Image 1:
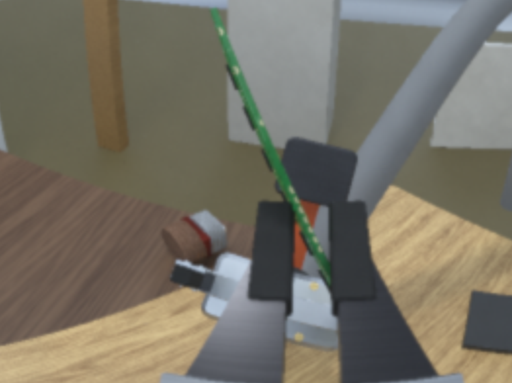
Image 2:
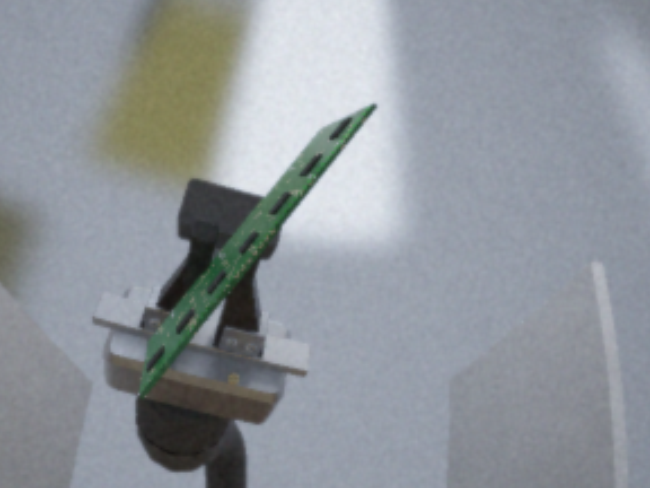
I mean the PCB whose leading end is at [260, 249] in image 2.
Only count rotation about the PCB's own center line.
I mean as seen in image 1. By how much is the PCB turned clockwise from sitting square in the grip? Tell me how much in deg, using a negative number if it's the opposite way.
-24.5
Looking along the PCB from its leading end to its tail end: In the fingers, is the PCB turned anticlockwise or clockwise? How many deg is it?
Clockwise, 24.5°
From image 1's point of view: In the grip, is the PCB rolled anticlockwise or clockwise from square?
Anticlockwise
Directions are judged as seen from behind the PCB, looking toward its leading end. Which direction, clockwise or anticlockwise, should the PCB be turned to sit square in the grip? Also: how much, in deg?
Clockwise, 24.5°
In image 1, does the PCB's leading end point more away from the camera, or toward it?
Away
